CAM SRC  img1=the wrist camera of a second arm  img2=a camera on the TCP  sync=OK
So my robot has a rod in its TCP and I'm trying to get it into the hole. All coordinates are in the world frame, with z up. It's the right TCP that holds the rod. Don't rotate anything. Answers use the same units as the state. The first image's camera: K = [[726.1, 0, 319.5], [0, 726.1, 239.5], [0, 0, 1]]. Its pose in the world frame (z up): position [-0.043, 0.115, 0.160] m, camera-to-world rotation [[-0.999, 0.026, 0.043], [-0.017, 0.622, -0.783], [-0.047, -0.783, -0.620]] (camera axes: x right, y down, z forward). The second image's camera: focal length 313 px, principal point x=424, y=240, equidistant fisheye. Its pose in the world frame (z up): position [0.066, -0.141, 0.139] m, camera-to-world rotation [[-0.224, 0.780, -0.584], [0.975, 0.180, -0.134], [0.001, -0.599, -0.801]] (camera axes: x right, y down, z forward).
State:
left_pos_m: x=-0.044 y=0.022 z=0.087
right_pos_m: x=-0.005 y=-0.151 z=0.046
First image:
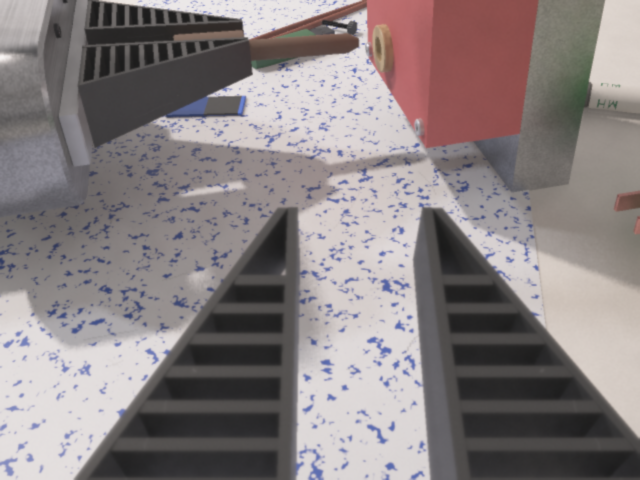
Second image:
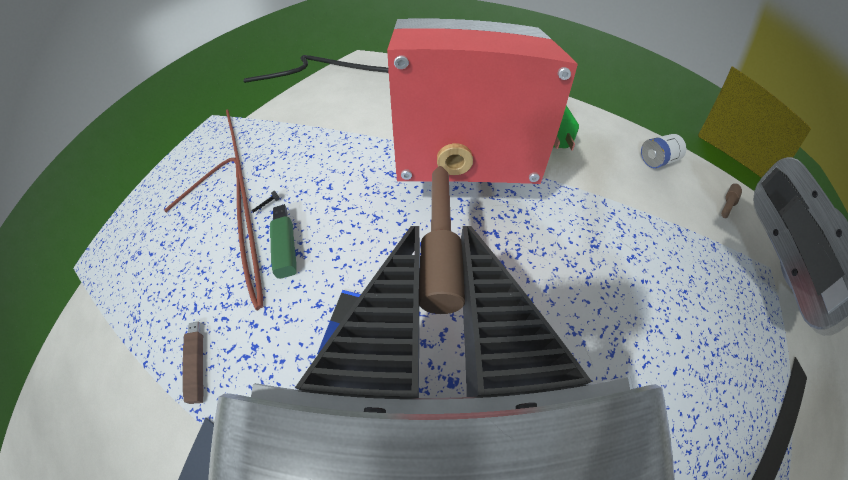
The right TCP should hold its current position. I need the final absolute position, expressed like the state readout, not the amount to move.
x=-0.005 y=-0.151 z=0.046
